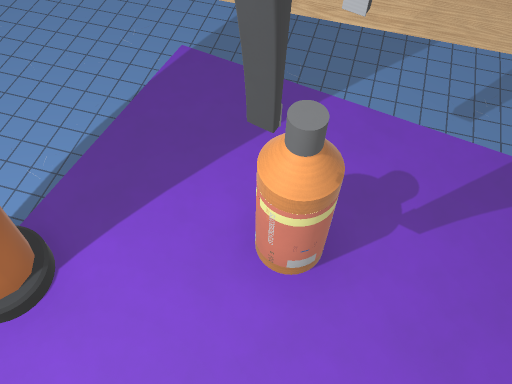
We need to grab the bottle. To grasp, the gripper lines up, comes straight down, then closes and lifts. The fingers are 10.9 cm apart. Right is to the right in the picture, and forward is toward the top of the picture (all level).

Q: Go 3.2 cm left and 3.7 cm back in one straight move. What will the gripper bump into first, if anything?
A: Nothing
